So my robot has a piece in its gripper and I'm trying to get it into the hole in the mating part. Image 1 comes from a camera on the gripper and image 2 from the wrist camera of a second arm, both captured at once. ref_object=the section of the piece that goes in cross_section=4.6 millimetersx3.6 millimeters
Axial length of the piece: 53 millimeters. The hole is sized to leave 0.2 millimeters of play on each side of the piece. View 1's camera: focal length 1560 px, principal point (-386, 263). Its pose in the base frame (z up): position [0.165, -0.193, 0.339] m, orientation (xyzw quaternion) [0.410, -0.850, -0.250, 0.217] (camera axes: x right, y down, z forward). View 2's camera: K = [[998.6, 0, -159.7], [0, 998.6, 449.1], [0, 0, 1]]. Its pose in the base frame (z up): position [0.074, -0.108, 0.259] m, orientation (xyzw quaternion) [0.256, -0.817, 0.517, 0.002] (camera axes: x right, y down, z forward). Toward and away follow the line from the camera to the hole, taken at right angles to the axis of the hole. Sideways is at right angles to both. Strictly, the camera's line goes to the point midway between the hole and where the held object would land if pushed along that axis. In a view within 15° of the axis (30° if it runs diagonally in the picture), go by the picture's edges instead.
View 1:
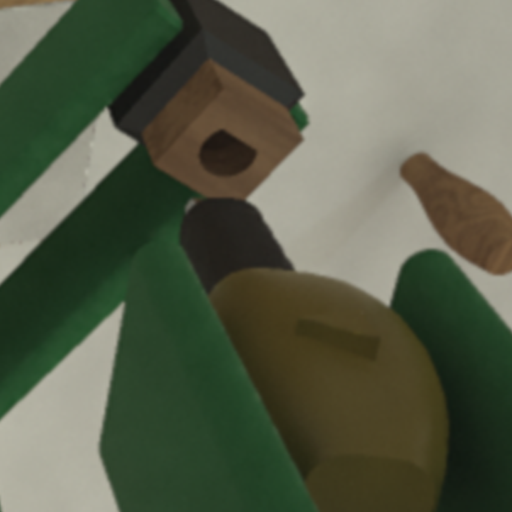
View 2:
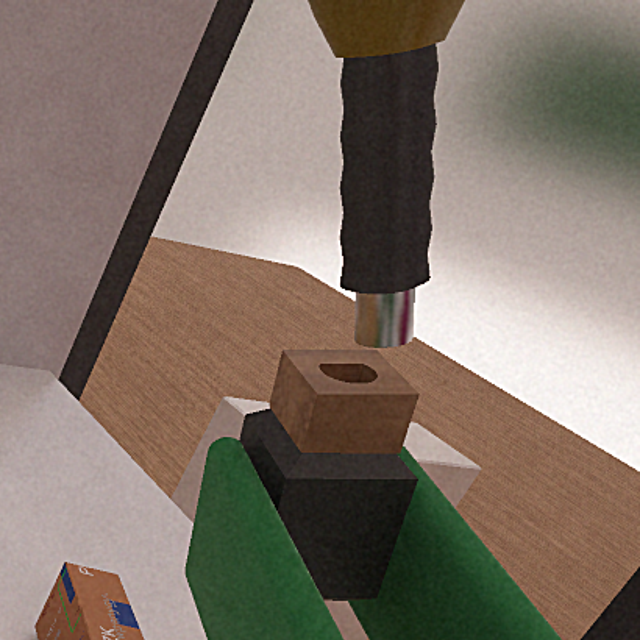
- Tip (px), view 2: (382, 338)
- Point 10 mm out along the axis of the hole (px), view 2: (377, 268)
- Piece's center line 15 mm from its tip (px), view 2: (386, 163)
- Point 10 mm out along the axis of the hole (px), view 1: (255, 209)
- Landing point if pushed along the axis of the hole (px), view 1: (199, 185)
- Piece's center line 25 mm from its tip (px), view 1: (267, 320)
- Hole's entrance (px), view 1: (228, 152)
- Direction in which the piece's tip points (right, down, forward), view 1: [0.19, -0.34, 0.92]
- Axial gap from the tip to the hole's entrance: 5.1 mm
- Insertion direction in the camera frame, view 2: [0.01, 0.85, 0.52]
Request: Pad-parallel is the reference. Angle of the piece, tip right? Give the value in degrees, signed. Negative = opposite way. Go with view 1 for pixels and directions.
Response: 7.1
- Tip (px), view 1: (212, 213)
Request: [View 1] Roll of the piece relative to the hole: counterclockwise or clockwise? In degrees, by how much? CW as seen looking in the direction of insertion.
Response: 30.7° counterclockwise
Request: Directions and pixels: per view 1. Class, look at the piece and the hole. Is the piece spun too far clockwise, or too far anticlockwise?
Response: anticlockwise
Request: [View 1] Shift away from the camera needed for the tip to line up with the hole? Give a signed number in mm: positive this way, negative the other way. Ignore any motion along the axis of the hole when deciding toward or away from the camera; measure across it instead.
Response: -2.0
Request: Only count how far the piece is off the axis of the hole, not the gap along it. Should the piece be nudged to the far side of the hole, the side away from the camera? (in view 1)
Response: No
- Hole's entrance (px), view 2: (348, 371)
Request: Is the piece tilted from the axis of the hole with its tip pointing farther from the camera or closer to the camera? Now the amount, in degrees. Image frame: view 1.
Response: 13.1° farther
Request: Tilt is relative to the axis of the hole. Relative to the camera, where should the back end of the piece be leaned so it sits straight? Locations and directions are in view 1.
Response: Away from the camera
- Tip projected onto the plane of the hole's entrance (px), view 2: (367, 390)
